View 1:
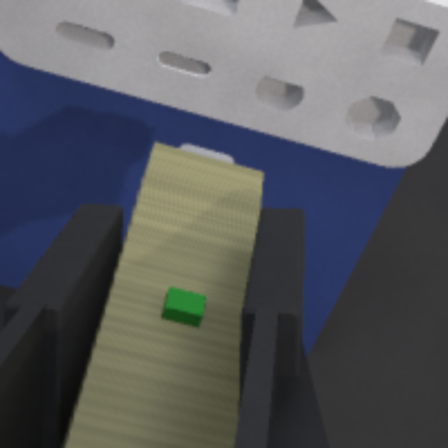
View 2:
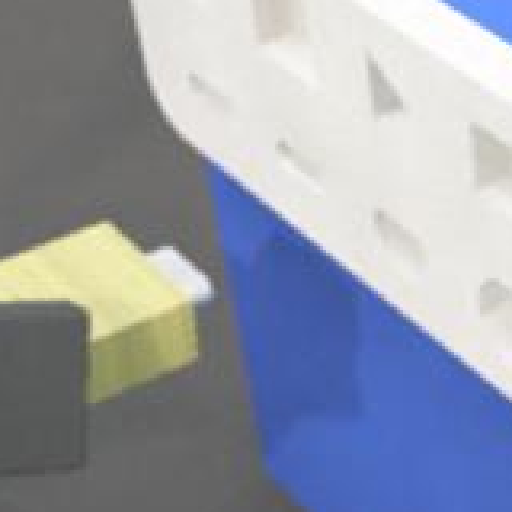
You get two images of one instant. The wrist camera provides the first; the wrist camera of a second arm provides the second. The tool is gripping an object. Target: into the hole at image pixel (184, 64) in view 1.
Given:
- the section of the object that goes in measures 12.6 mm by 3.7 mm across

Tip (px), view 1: (206, 156)
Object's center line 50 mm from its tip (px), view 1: (163, 386)
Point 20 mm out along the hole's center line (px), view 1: (168, 122)
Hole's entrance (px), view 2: (301, 167)
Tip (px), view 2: (189, 273)
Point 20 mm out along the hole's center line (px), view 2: (189, 222)
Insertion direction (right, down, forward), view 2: [0.78, -0.46, 0.41]
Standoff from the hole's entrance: 26 mm
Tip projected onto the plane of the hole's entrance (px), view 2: (339, 198)
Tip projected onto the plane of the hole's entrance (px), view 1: (222, 76)
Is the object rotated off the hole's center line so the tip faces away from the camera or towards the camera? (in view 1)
Away
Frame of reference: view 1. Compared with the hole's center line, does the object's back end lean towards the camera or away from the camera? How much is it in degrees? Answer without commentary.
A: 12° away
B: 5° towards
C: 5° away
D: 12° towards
B
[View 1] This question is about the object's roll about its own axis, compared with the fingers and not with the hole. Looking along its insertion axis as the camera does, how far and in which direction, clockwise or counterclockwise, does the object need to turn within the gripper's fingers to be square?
It needs to turn 19° counterclockwise in the fingers.
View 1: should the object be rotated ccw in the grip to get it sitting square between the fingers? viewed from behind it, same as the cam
yes
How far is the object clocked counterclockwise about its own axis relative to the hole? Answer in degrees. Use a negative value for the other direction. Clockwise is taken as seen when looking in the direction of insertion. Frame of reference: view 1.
0
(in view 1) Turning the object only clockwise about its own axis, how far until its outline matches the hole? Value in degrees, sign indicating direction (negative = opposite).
0
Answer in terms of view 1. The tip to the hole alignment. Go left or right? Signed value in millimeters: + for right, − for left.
-10
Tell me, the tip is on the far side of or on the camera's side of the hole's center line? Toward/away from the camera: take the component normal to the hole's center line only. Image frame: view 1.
Far side
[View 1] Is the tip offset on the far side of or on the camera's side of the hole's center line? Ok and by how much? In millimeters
Far side, 1 mm
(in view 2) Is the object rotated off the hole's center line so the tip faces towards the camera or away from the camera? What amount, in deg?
Away, 3°
